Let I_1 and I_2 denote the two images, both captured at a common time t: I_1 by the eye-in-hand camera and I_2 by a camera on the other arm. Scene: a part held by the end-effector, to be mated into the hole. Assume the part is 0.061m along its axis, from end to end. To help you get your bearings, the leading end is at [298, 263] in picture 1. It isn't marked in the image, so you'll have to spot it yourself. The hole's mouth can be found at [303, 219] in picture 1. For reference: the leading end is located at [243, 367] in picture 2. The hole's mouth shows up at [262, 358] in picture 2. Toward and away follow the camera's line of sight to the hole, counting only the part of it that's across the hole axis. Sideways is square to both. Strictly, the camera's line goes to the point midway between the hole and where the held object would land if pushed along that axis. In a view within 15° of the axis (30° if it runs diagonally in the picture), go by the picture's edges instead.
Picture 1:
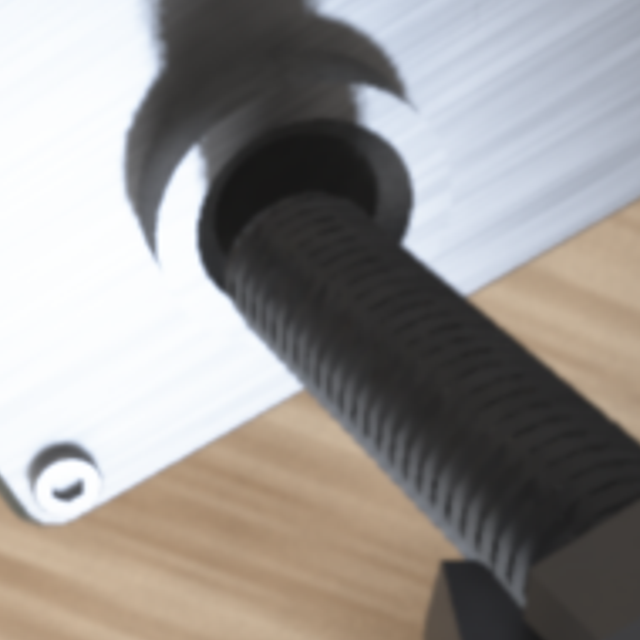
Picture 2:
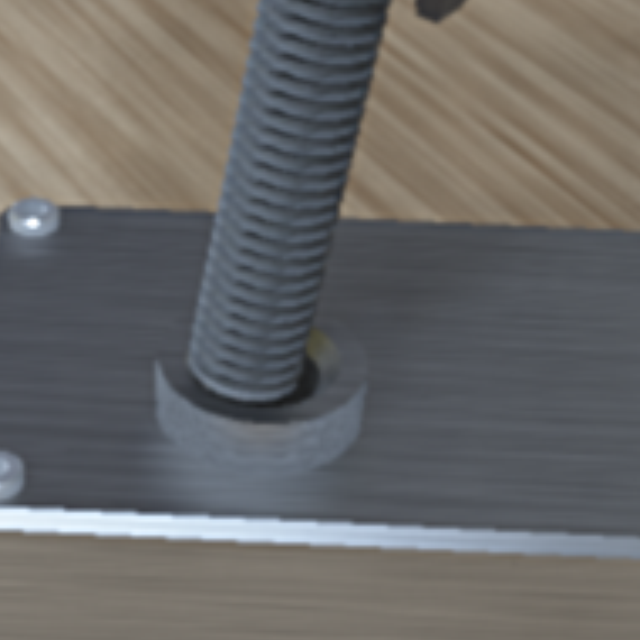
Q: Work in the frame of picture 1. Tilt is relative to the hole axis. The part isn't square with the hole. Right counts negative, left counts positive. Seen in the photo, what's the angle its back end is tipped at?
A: -7°
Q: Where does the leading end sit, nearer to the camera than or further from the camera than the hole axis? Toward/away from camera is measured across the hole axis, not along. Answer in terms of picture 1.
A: Further
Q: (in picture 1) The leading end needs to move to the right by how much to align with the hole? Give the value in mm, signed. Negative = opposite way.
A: 2.1
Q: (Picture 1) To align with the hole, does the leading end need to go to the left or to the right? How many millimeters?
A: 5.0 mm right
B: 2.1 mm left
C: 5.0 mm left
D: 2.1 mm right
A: D
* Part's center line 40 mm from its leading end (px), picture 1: [571, 520]
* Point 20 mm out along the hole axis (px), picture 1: [393, 346]
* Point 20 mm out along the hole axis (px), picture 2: [275, 195]
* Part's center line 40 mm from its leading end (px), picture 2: [320, 20]
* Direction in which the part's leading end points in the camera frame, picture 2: [-0.14, 0.78, 0.61]
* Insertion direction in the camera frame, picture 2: [-0.03, 0.79, 0.61]
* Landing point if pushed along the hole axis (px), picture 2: [243, 373]
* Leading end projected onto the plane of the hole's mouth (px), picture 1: [295, 259]
